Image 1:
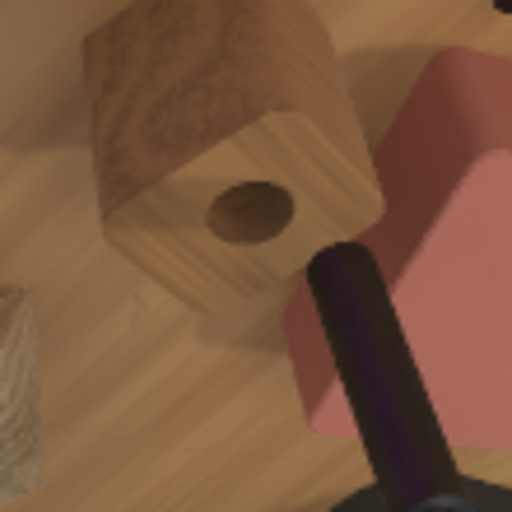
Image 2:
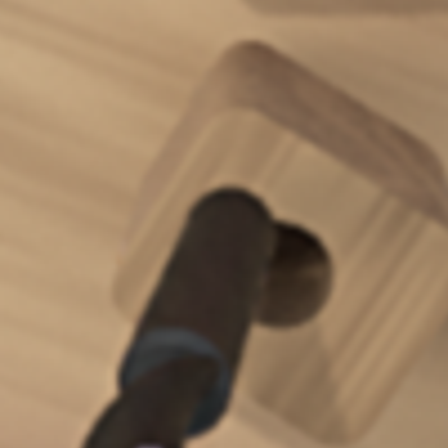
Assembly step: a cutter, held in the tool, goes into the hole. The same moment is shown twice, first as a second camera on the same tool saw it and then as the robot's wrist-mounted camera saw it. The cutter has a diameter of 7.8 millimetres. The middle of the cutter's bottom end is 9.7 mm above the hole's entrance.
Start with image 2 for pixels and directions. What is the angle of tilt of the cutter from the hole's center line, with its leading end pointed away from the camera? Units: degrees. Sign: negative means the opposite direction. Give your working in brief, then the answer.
Leading end at (232, 227)
30 mm back along its center line: (185, 354)
If it were straight, that would be at (216, 355)
The difference has a component of 2.5 px further from the camera
At about 13.94 px/mm, that's 2.5 / 13.94 = 0.2 mm
Its tail end leans asin(0.2 / 30) = 0° that way
=> 0
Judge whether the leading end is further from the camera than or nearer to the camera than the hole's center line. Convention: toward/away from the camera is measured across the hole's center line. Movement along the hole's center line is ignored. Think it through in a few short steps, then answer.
Image 2: leading end at (232, 227), hole at (278, 274)
Image 1: leading end at (338, 263), hole at (250, 214)
Let g be the gap along the axis, d the offset away from image 2's camera, and s the offset to the right in image 2
s ≈ -4.4 mm
In image 2 it looks -3.7 mm out along the axis: 0.31 g + 0.95 d + 0.04 s = -3.7
In image 1 it looks 7.4 mm out along the axis: 0.72 g - 0.42 d + 0.55 s = 7.4
Solving: g = 9.6 mm, d = -6.9 mm
=> Nearer
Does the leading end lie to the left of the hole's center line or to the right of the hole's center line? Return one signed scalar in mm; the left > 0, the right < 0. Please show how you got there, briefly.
Leading end at (232, 227), hole at (278, 274)
Gap along the axis ≈ 9.7 mm
Pushed straight in, it lands at (235, 196)
Its miss has a component of 48.1 px to the left
Scale that way ≈ 11.03 px/mm
Offset = 48.1 / 11.03 = 4.4 mm
=> 4.4
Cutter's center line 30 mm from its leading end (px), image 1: (416, 475)
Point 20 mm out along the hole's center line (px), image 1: (283, 349)
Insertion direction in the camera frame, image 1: [-0.31, -0.70, 0.64]
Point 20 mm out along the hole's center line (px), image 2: (275, 354)
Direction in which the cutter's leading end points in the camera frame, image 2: [0.19, -0.08, 0.98]
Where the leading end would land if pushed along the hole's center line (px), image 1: (321, 201)
